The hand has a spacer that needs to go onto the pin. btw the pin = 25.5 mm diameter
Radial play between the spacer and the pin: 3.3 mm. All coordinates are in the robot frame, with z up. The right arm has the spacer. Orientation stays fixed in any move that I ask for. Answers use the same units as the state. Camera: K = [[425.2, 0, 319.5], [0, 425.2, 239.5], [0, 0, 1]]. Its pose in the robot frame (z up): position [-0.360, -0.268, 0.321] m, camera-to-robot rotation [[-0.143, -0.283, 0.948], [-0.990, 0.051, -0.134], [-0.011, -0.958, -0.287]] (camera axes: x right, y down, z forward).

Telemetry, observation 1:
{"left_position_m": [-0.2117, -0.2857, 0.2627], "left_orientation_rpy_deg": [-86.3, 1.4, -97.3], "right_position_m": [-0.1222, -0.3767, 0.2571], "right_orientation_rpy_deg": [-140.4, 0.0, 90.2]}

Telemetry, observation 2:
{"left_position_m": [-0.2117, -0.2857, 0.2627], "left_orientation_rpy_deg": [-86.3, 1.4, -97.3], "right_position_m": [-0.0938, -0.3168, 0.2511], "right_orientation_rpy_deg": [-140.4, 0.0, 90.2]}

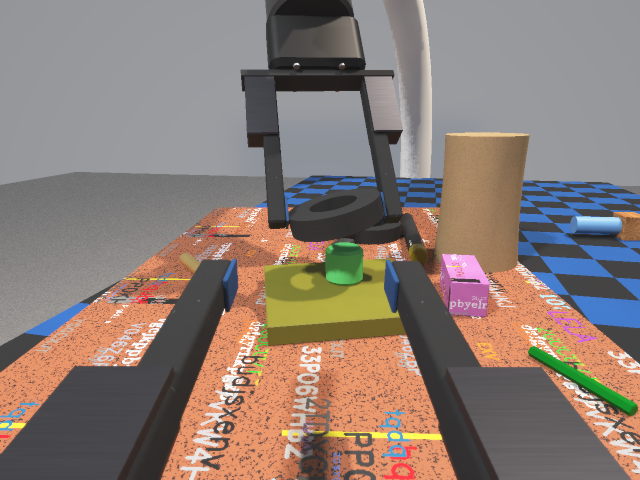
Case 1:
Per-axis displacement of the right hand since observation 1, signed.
[0.0284, 0.0599, -0.0060]
